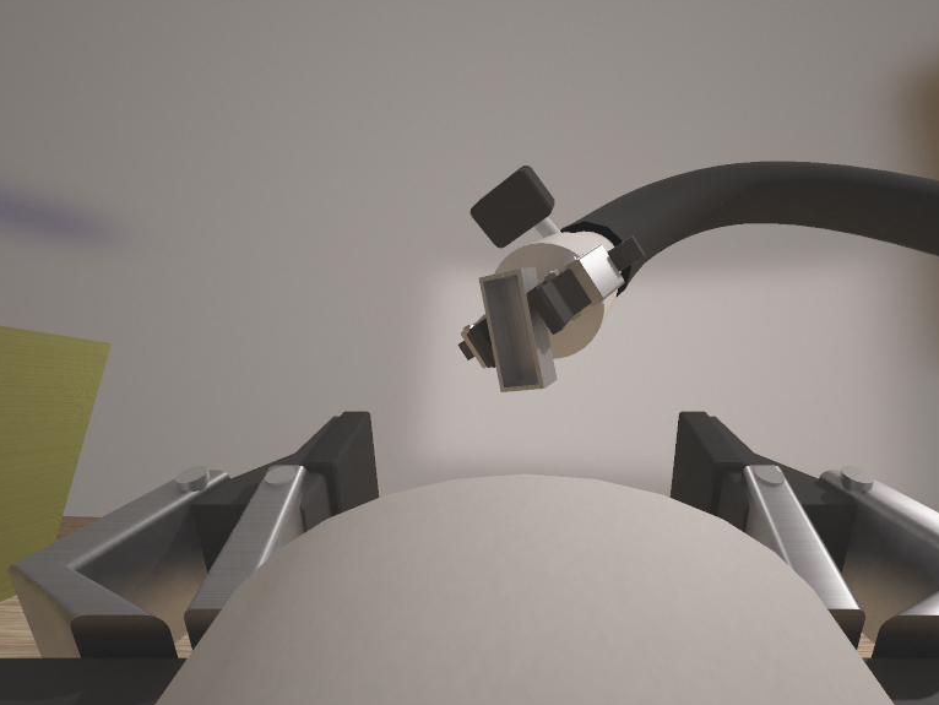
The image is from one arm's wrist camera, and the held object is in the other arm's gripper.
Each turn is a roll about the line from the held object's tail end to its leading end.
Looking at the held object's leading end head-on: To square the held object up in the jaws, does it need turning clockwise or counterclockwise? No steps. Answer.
Counterclockwise

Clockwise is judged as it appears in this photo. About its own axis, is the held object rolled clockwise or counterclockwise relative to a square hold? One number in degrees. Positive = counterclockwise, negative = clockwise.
-19

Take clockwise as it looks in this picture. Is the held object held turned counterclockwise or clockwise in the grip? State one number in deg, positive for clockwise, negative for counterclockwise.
19
